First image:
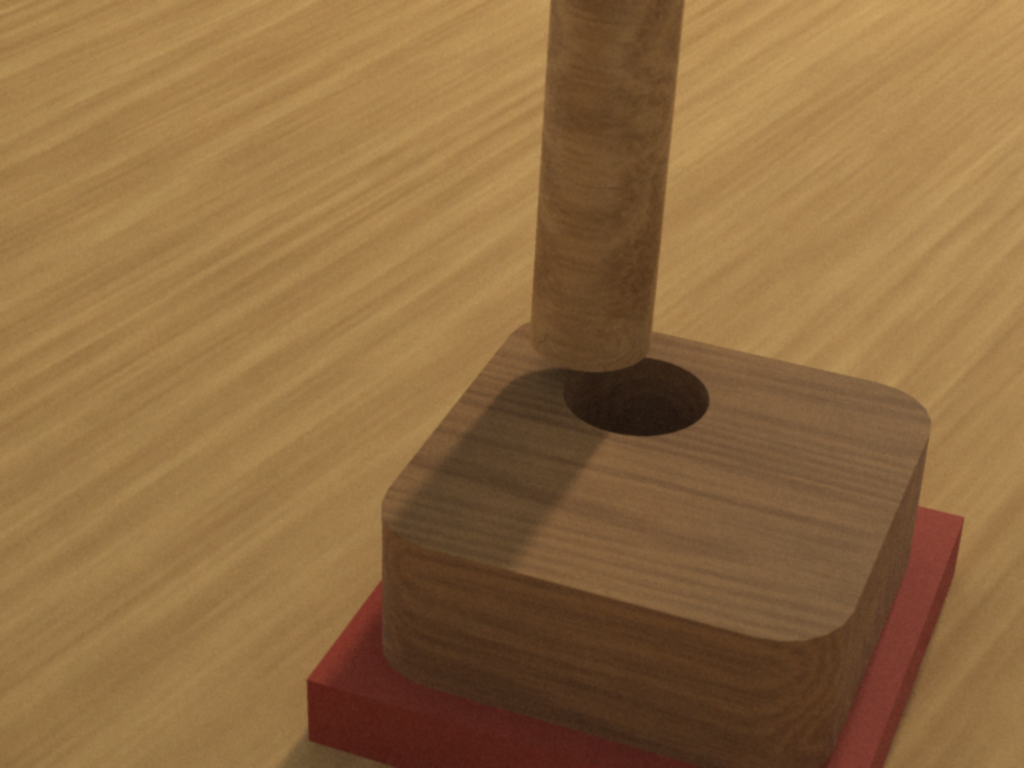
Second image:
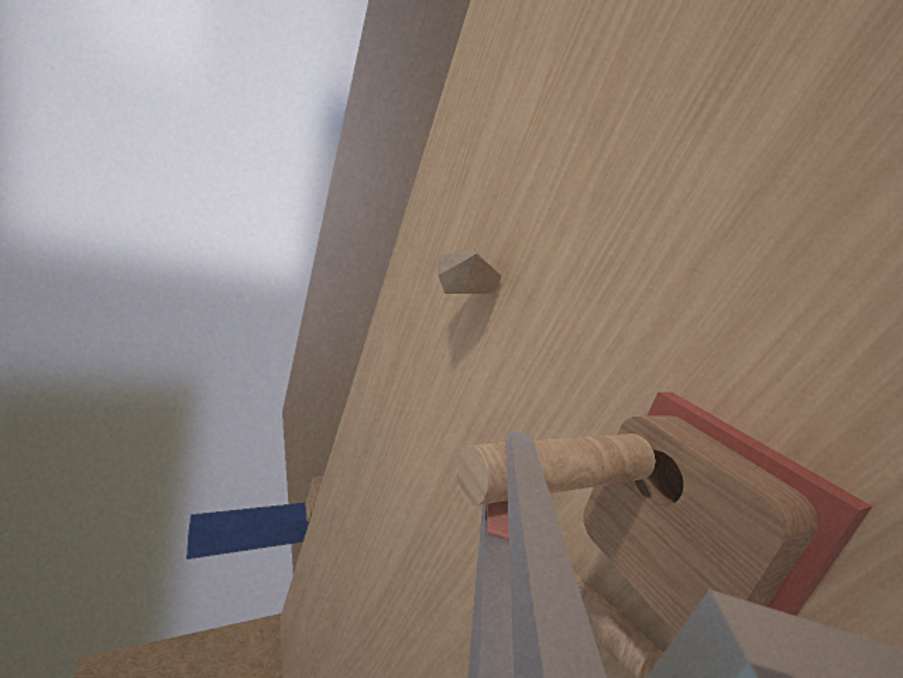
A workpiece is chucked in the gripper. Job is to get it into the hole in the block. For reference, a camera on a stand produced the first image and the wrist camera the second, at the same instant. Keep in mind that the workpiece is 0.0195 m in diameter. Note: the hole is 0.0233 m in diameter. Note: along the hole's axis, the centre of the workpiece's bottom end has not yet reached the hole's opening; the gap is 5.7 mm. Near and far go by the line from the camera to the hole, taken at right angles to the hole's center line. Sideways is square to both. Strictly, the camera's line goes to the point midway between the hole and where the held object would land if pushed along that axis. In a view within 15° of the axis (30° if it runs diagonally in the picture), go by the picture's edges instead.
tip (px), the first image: (590, 338)
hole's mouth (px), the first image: (636, 395)
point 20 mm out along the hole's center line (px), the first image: (644, 286)
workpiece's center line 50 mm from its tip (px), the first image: (613, 51)
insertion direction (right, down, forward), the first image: [-0.03, 0.84, 0.54]
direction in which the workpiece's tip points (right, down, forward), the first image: [-0.05, 0.83, 0.55]
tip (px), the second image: (634, 456)
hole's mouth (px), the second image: (656, 477)
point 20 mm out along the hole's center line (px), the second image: (626, 481)
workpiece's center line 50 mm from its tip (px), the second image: (551, 465)
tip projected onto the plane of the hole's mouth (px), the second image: (642, 455)
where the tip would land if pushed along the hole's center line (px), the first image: (588, 369)

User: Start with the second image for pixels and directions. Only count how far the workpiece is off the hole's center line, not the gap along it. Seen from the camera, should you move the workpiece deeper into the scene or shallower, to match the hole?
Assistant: Shallower

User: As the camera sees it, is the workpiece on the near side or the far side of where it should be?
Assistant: the far side

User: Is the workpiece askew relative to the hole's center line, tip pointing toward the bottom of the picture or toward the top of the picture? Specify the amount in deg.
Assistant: up, 1°

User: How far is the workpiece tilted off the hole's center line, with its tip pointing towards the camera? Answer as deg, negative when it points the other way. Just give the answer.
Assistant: -1
